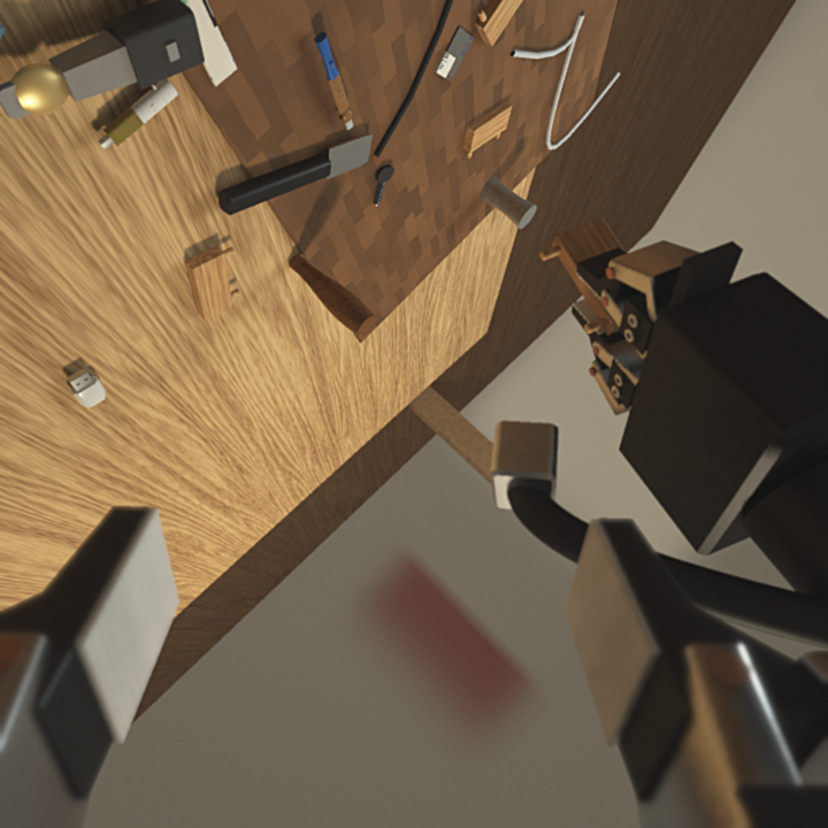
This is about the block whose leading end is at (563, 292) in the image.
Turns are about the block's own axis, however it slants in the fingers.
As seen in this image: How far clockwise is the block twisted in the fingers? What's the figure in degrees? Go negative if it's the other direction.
21

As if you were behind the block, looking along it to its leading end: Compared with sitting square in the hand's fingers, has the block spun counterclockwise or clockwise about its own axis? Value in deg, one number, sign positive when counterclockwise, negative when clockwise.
21

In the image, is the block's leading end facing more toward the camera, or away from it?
Toward

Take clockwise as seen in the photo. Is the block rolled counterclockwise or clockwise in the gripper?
Clockwise

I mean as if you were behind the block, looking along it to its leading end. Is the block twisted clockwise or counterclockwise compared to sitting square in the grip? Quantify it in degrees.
Counterclockwise, 21 degrees
